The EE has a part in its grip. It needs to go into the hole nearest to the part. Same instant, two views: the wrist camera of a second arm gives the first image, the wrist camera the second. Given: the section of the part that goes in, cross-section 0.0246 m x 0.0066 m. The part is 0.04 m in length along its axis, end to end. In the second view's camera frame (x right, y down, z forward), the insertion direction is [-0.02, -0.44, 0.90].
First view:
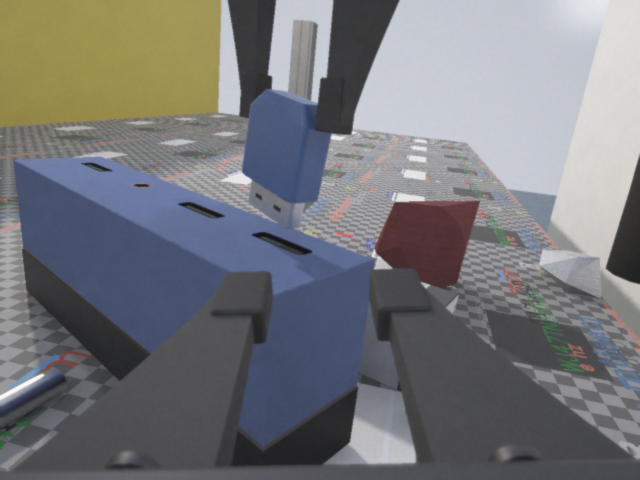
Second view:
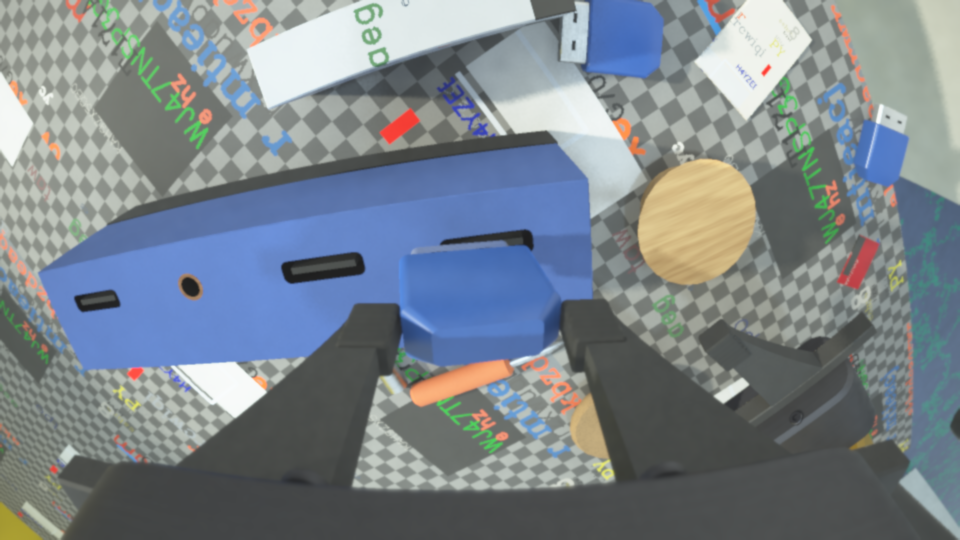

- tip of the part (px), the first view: (273, 214)
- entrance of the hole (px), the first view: (281, 242)
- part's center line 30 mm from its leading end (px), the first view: (288, 128)
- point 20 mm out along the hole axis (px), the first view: (285, 185)
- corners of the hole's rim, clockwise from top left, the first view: (248, 234), (264, 231), (315, 251), (300, 256)
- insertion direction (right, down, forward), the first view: [-0.10, 0.94, 0.31]
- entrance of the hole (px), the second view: (486, 246)
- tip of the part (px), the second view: (460, 255)
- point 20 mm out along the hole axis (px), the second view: (489, 280)
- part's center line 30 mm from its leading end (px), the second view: (479, 315)
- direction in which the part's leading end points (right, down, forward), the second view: [-0.16, -0.42, 0.89]
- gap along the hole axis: 0.81 cm
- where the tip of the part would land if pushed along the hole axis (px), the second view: (460, 243)
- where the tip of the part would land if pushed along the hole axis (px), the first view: (271, 236)
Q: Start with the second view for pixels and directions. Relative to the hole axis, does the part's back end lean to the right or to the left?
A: right
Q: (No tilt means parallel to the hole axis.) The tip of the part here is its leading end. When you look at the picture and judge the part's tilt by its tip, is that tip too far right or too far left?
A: The tip is too far left.
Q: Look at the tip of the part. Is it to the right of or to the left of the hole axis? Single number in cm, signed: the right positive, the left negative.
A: -0.70
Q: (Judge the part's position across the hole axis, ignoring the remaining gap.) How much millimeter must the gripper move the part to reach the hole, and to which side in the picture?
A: 7.0 mm to the right
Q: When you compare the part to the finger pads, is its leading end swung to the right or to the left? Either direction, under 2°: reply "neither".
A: left
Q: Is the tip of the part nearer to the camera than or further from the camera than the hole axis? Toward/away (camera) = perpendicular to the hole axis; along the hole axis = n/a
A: nearer
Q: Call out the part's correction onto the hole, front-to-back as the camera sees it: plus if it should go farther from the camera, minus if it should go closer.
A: +1.2 mm
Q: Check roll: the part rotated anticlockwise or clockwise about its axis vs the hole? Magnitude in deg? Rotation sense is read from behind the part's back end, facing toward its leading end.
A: clockwise, 6°
